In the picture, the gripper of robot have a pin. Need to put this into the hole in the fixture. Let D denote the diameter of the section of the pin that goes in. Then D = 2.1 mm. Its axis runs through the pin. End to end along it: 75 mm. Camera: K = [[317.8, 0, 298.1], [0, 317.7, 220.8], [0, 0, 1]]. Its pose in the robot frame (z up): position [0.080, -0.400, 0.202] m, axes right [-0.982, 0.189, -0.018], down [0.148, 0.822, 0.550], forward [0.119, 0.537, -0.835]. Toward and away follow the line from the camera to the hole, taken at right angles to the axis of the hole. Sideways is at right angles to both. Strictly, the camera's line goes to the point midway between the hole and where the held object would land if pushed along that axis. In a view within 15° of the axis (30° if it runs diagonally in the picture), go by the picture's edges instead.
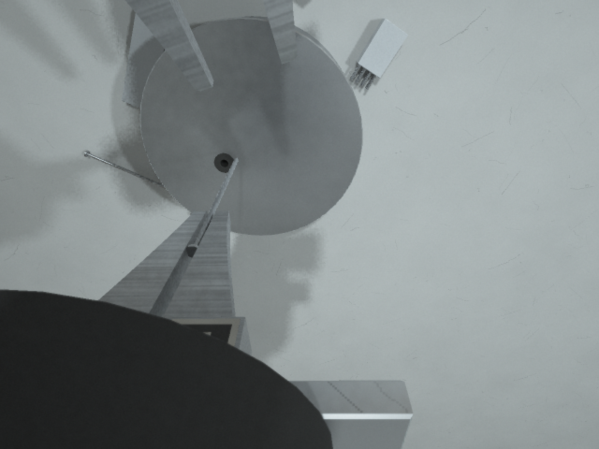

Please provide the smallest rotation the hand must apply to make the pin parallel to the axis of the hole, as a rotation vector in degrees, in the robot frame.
[0, 0, 0]

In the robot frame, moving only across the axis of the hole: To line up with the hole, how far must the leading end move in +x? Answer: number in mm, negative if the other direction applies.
12

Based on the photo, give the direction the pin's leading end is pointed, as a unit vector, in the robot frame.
[0.00, 0.01, -1.00]

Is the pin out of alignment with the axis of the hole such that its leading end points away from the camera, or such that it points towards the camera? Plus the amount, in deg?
0°

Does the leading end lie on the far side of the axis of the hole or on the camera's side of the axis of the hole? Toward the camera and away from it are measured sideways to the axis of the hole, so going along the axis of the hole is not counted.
camera's side

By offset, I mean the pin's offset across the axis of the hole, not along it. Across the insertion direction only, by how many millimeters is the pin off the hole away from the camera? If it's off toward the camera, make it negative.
-13 mm

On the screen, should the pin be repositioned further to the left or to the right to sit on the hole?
It should be repositioned further to the left.

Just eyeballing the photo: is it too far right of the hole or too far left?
It's too far right.
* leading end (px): (237, 158)
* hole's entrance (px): (224, 163)
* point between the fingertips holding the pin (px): (213, 215)
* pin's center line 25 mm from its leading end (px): (227, 179)
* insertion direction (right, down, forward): [0.02, -0.55, 0.83]
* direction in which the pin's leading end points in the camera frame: [0.02, -0.54, 0.84]
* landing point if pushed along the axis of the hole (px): (241, 148)
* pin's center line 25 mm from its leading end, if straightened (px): (227, 180)
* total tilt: 0°
